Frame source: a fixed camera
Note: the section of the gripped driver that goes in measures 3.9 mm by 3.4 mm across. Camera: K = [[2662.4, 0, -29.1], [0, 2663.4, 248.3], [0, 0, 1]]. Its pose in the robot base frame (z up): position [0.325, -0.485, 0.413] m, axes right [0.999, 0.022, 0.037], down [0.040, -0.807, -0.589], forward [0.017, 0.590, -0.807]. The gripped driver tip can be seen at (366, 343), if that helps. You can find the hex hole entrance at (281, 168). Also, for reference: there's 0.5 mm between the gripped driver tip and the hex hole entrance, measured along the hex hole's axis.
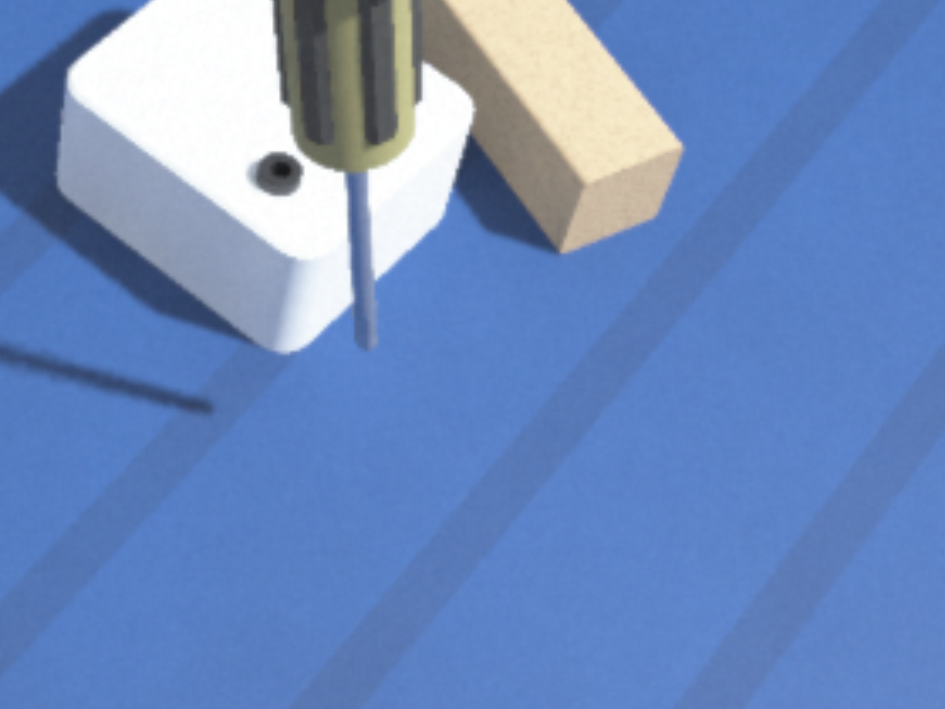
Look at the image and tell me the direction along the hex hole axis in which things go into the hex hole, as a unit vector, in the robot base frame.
[0.00, 0.00, -1.00]
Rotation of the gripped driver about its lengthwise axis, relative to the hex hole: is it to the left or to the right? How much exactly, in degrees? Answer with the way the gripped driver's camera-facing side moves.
Unclear from this view: probably between 39° left and 8° right. A closer look or another angle would help.
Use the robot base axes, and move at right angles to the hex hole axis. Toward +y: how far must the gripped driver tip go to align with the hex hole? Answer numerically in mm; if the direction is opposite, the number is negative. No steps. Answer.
+38
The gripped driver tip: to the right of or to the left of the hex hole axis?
Right
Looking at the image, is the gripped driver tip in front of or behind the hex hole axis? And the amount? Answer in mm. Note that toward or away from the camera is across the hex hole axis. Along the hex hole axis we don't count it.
In front, 34 mm
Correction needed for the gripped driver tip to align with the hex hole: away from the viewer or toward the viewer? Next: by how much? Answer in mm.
Away, 34 mm
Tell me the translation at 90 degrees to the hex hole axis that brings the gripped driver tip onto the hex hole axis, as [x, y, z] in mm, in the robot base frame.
[-12.9, 38.0, 0.0]
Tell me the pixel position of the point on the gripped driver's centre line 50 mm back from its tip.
(355, 164)
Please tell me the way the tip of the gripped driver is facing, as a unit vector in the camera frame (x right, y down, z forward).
[0.15, 0.59, 0.79]
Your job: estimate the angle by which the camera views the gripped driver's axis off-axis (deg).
34°
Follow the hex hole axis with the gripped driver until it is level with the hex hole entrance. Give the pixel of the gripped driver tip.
(365, 344)
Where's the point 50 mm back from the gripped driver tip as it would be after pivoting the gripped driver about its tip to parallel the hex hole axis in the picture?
(416, 165)
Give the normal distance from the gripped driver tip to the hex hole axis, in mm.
40 mm
